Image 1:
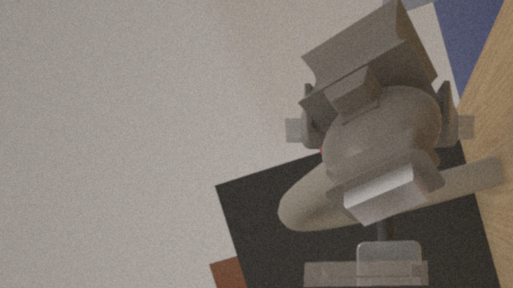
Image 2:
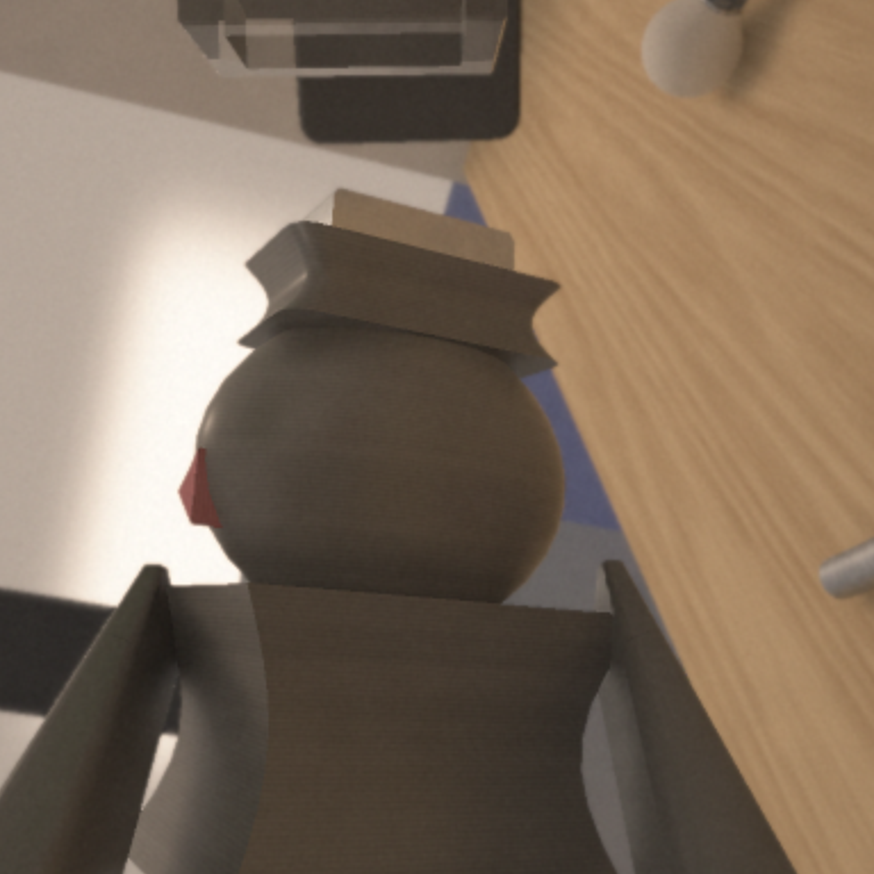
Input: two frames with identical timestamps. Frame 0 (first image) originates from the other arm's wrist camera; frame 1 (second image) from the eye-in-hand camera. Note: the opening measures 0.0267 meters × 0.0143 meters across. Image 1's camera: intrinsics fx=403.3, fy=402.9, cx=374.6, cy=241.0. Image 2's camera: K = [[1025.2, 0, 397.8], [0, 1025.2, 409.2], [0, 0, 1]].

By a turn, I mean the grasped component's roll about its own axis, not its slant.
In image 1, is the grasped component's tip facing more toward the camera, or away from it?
Toward
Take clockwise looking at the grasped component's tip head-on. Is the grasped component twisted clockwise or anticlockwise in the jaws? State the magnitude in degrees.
28° anticlockwise
